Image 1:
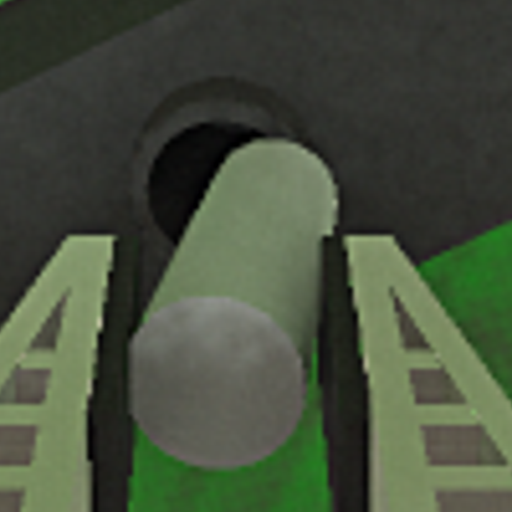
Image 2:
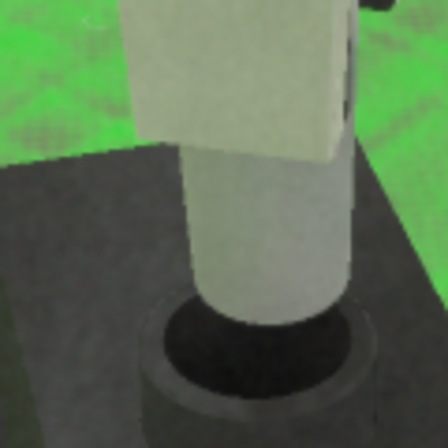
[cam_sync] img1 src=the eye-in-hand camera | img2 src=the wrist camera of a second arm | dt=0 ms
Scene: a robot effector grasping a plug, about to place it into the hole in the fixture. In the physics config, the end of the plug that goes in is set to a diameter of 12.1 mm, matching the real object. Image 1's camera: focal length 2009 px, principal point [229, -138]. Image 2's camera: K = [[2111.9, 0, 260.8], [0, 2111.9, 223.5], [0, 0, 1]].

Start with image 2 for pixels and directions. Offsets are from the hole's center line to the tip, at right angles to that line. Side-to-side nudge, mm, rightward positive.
-1.1 mm

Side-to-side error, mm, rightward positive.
1.1 mm

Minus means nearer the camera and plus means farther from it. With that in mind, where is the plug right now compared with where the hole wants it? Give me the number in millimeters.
+4.7 mm

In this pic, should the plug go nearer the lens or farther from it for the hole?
Nearer

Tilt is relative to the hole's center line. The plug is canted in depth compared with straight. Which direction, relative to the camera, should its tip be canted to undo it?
Toward the camera
